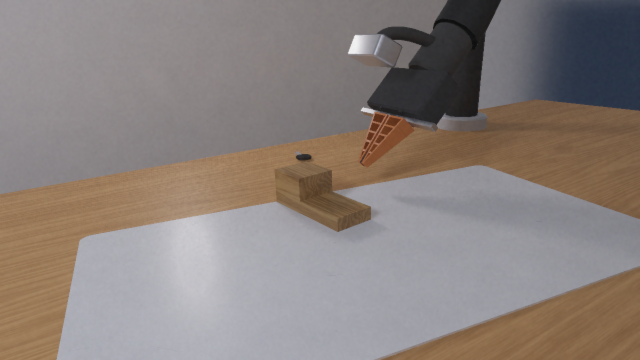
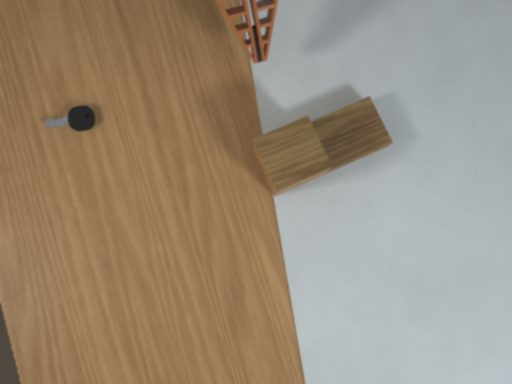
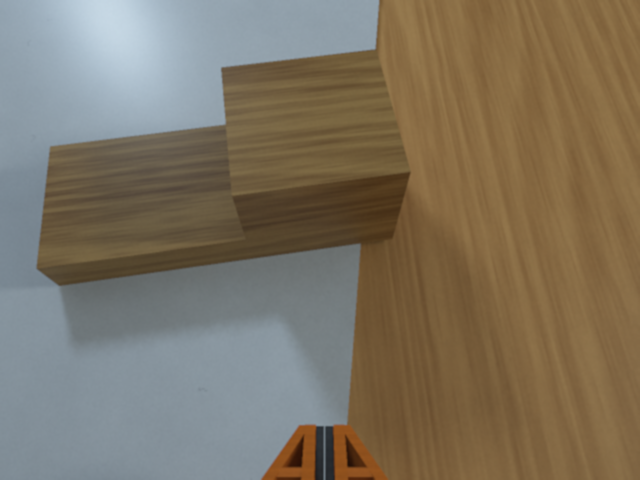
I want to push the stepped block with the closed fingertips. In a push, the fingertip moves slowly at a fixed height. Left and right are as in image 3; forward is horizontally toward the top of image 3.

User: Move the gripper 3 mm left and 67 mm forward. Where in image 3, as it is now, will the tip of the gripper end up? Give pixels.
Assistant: [310, 165]

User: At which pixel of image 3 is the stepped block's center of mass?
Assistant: [258, 172]

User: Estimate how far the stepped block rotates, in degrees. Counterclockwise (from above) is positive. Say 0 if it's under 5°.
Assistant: 12

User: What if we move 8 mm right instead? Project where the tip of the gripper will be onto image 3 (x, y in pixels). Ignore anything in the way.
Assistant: [366, 442]
